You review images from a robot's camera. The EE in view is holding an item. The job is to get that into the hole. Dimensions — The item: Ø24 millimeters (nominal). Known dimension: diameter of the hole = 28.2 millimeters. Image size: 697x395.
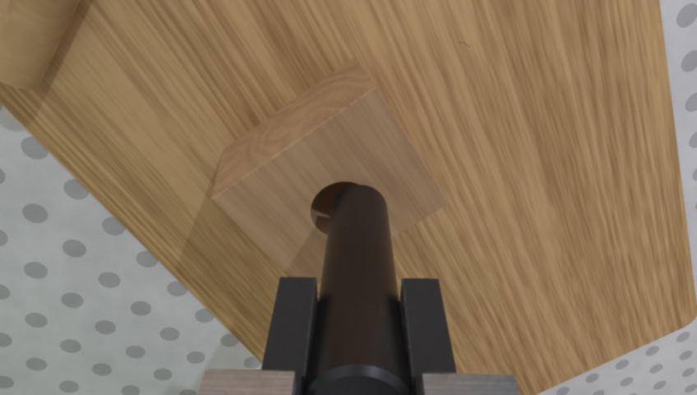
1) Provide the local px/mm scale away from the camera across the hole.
2.0
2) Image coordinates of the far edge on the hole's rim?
(350, 235)
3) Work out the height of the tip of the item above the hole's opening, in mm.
2.2
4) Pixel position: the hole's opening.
(342, 210)
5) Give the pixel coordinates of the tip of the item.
(359, 208)
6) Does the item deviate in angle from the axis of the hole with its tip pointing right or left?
right
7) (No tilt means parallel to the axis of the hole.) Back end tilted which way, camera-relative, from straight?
Toward the camera.
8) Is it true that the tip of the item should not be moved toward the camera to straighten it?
No
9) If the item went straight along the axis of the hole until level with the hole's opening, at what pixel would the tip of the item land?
(358, 206)
